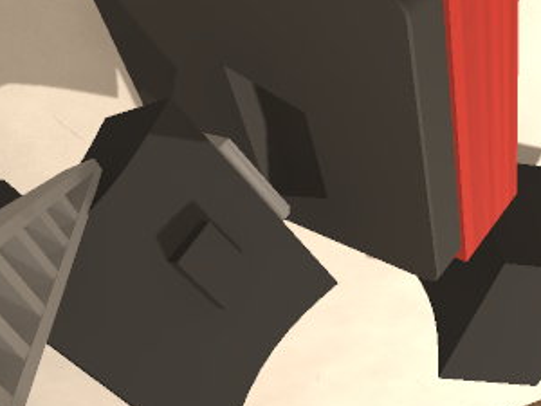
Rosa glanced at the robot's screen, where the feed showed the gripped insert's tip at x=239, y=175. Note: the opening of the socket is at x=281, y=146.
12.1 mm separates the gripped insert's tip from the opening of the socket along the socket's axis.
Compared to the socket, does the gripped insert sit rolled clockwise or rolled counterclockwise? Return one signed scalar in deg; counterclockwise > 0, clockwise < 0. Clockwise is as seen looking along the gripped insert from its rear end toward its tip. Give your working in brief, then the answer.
Across its tip, its midline runs from x=193, y=124 to x=280, y=221
Matched to the socket, that would run from x=211, y=126 to x=263, y=217
So it's rolled about 22° counterclockwise
Answer: 22
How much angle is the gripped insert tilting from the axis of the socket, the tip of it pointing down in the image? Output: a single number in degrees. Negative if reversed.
-9
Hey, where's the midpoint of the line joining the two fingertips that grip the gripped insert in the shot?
x=156, y=274
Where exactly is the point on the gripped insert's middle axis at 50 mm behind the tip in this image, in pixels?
x=92, y=362
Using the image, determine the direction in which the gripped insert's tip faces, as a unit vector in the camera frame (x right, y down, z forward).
[0.54, -0.74, 0.39]
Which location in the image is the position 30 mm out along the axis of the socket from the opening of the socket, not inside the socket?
x=190, y=230
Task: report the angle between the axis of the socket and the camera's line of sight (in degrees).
59°
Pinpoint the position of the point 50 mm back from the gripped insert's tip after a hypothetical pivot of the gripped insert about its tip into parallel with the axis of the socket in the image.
x=63, y=336
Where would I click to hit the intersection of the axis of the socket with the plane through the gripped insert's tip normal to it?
x=246, y=178
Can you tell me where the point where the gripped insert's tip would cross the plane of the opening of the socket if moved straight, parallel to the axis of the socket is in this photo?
x=273, y=144
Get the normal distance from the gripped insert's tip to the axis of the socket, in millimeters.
2.4 mm
